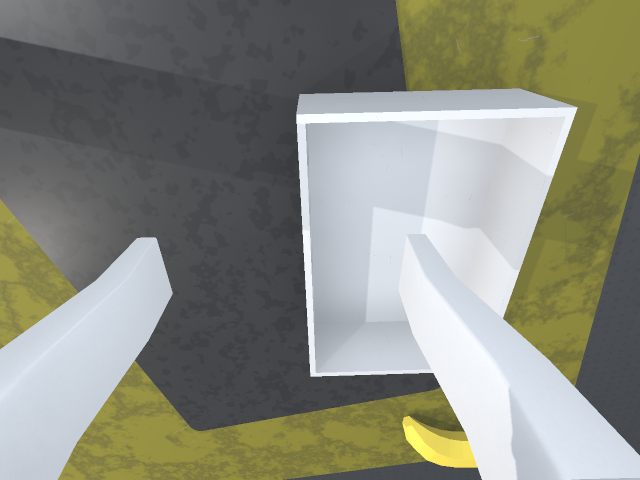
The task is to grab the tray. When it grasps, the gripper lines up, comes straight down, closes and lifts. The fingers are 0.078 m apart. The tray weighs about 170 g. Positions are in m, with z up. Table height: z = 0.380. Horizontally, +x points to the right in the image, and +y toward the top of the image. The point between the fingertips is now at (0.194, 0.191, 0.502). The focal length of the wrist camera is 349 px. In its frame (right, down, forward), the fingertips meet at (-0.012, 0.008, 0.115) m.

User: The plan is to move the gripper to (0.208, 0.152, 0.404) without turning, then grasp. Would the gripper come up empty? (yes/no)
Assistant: no
